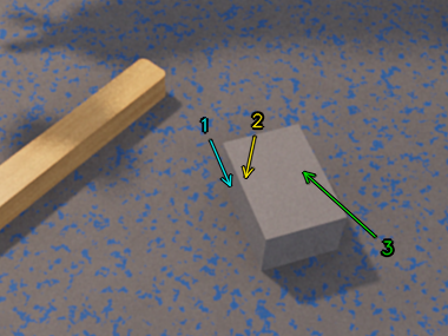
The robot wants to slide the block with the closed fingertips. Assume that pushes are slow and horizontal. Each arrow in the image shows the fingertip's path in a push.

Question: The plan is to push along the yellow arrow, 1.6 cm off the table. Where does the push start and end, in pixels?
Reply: From (254, 136) to (246, 177)

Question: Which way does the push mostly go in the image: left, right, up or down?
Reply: down

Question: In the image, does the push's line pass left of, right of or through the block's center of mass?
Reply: Left of it

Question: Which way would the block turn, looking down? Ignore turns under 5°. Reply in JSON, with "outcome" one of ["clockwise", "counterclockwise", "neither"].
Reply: {"outcome": "counterclockwise"}
